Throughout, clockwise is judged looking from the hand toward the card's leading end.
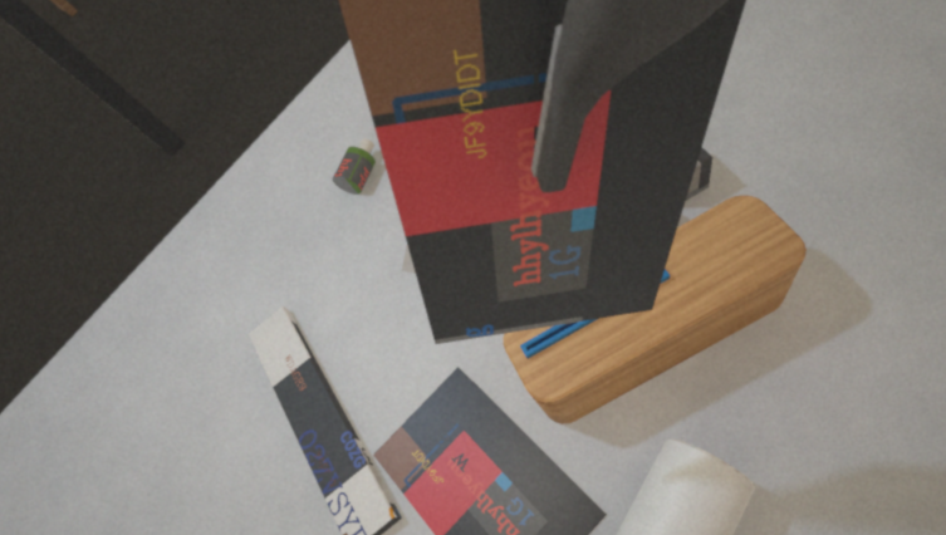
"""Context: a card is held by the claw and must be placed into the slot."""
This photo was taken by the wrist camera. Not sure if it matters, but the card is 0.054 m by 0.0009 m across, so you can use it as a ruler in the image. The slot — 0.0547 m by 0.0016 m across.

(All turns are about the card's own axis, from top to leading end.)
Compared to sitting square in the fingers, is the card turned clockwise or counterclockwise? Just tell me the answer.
clockwise
